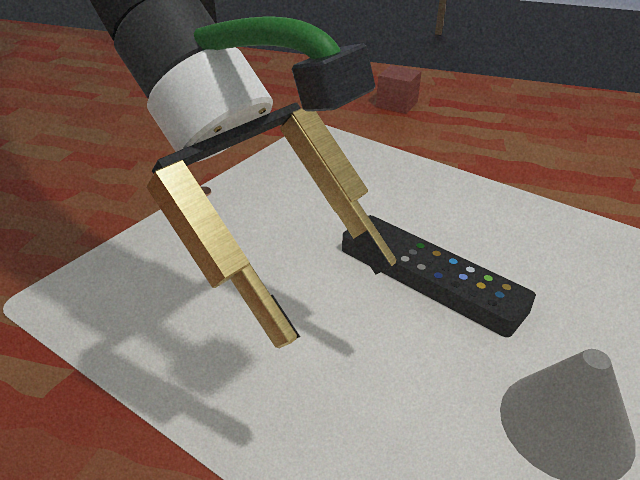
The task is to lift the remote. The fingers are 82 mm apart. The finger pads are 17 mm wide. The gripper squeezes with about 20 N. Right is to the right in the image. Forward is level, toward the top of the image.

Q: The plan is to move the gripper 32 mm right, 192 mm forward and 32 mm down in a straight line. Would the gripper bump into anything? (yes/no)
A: no
